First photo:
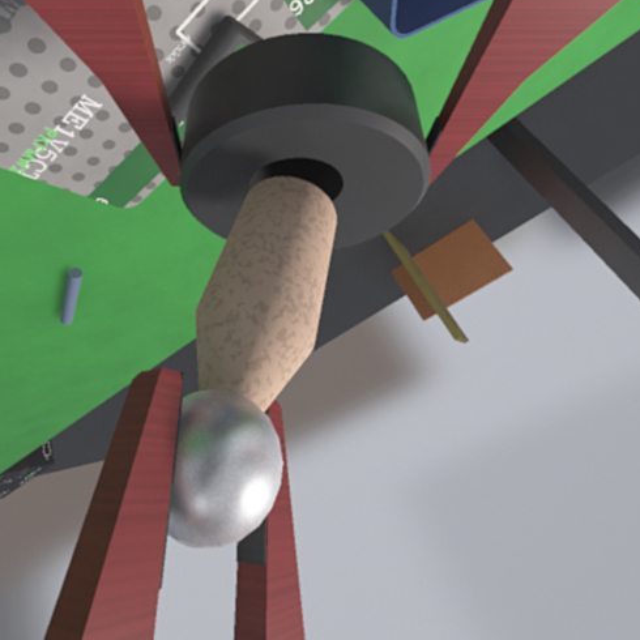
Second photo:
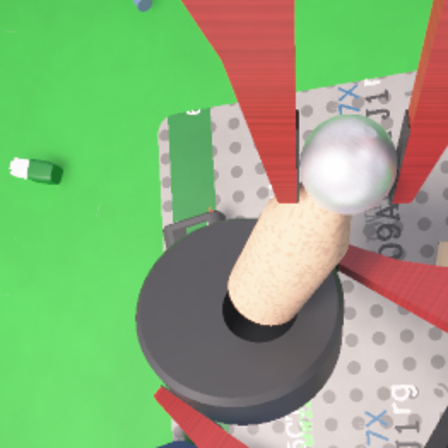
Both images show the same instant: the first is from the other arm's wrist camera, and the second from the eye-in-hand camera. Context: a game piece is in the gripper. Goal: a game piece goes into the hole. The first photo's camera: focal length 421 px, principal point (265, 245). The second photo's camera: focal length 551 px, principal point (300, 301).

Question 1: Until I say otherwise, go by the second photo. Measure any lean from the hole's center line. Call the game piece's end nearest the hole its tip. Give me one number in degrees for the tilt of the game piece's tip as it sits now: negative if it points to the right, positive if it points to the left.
+22°

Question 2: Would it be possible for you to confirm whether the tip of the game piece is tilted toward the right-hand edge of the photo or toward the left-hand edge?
It is tilted toward the left-hand edge.

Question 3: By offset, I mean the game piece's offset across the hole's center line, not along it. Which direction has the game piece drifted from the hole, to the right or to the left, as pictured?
It has drifted to the right.

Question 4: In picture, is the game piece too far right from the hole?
Yes

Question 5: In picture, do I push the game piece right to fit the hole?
No
